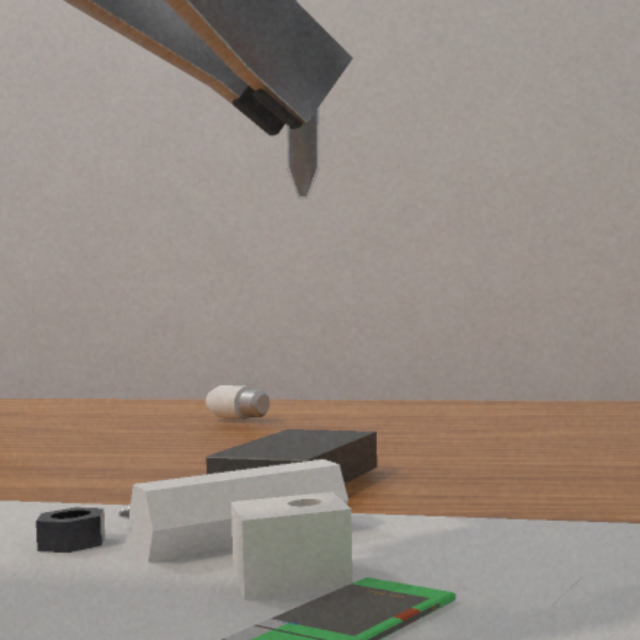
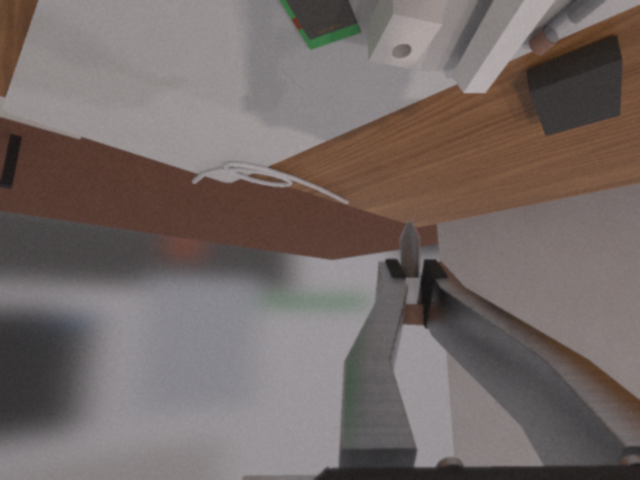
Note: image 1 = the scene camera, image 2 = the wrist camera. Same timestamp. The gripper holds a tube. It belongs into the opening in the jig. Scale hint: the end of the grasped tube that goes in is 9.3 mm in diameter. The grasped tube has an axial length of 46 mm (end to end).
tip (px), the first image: (302, 199)
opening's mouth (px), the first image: (304, 502)
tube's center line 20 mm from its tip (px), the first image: (303, 128)
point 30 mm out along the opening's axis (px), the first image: (301, 401)
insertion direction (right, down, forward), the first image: [0.01, 1.00, 0.08]
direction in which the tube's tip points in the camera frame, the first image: [-0.04, 0.99, 0.11]
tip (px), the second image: (409, 221)
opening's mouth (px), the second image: (401, 51)
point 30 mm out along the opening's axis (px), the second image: (404, 104)
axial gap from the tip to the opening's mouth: 88.6 mm
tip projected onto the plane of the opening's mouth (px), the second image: (400, 54)
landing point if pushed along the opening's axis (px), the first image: (311, 501)
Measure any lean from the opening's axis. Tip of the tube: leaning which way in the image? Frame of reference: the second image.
Right
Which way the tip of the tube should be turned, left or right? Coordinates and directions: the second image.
It should be turned to the left.
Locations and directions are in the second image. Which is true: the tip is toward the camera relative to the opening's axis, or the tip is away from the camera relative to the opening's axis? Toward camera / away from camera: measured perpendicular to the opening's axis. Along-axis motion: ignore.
away
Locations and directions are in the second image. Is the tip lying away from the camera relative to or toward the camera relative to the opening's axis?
away
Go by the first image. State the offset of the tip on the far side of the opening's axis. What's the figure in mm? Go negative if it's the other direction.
0.7
